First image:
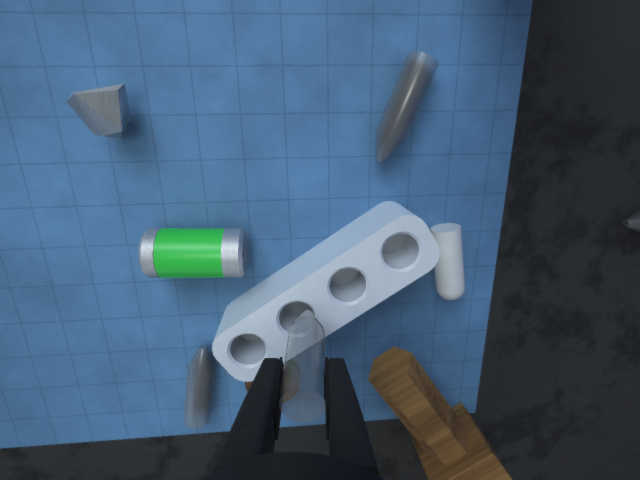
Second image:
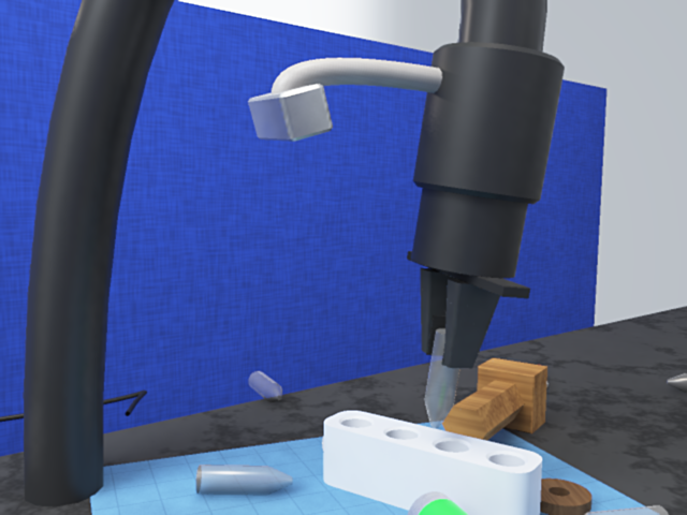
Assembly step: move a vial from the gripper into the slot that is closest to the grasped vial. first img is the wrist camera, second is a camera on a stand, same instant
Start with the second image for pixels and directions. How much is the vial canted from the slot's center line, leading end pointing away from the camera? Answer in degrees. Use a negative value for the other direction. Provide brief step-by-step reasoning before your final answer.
If it were straight, the vial would be seen about 70° from end-on
It's seen about 70° from end-on
Its rear end leans 70 - 70 = 0°
=> 0

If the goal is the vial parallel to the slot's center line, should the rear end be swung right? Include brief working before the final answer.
Leading end at [434, 427]
30 mm back along its center line: [442, 380]
If it were straight, that would be at [436, 379]
The difference has a component of 6.6 px right
At about 1.66 px/mm, that's 6.6 / 1.66 = 4.0 mm
Its rear end leans asin(4.0 / 30) = 8° that way, so its leading end points left
=> No
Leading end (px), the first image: [307, 313]
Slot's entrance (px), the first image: [297, 319]
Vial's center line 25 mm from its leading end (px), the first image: [305, 344]
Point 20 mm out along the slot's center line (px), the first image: [297, 338]
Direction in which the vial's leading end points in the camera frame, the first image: [0.00, -0.40, 0.92]
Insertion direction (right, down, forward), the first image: [-0.08, -0.29, 0.95]
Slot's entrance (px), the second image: [451, 445]
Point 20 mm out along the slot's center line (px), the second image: [452, 413]
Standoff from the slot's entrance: 10.5 mm
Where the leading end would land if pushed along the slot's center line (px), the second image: [434, 443]
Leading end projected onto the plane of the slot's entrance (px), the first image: [306, 304]
